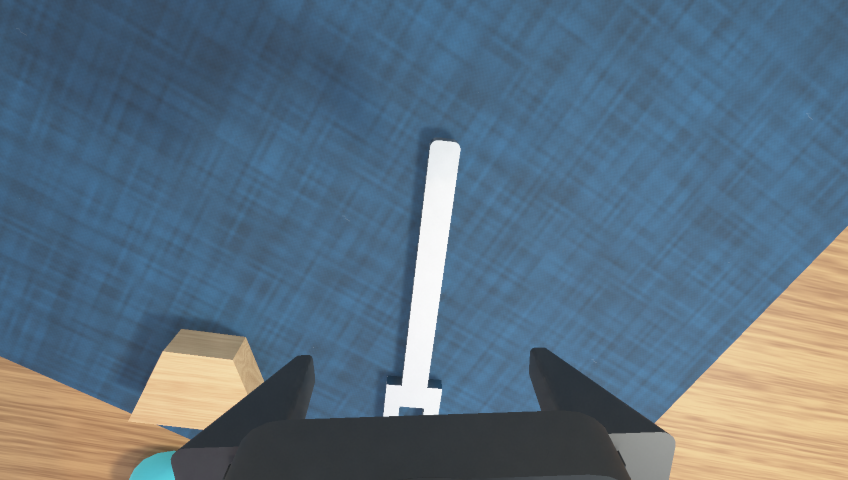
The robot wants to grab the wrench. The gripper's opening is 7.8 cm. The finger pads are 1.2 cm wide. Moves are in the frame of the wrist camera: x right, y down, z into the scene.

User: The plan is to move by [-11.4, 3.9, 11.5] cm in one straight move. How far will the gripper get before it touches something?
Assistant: About 14.8 cm

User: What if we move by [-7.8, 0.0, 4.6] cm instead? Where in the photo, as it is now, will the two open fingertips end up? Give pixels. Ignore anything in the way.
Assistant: [164, 342] and [337, 336]

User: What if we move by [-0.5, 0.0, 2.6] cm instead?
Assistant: [316, 352] and [504, 346]

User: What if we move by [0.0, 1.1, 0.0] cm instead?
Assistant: [314, 397] and [529, 390]

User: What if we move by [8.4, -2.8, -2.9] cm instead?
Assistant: [571, 299] and [826, 291]
